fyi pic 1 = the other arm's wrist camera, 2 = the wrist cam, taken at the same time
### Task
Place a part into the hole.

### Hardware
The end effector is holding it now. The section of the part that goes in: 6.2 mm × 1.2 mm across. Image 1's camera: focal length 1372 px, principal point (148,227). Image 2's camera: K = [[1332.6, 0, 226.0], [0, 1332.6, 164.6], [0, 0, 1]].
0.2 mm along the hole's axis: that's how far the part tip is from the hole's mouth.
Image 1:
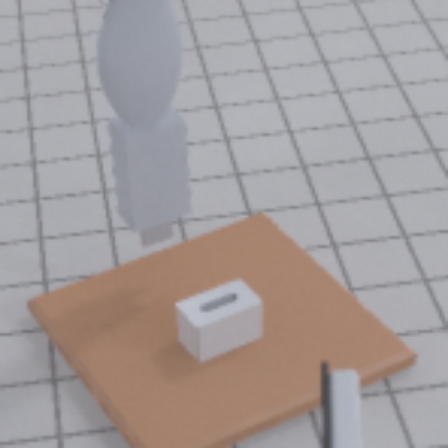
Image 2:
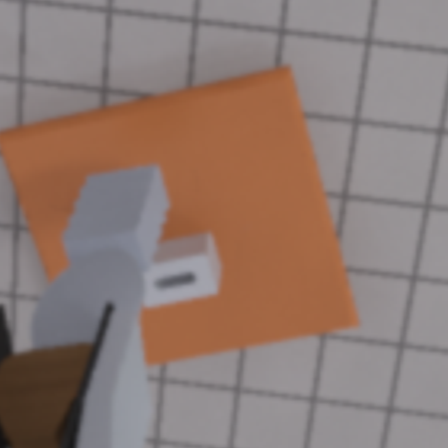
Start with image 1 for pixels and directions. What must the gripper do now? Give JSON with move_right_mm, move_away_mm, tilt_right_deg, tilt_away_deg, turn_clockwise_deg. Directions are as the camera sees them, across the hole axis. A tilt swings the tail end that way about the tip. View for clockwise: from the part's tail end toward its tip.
{"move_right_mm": 9.6, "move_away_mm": -17.7, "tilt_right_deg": 0, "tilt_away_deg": 2, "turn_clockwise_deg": -3}
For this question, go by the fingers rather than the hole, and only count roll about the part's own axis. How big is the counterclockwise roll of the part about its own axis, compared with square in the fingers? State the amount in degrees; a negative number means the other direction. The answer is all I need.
8
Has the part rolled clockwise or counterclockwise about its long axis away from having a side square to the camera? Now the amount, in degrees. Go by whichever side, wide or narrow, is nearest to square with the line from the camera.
Hard to tell from this view: probably between 0° and 30° counterclockwise. A closer look or another angle would help.
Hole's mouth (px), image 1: (218,302)
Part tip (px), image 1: (157,240)
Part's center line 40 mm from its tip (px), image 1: (139,40)
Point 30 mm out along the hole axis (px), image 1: (211,148)
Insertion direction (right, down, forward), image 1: [0.07, 0.81, 0.59]
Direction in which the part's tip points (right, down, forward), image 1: [0.07, 0.78, 0.62]
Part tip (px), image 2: (134,171)
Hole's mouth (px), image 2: (175,281)
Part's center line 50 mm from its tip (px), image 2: (68,363)
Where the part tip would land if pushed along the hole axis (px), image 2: (134,170)
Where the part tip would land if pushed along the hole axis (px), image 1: (157,241)
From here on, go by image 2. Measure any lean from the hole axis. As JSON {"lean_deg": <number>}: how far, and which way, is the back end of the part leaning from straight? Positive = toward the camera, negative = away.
{"lean_deg": -2}
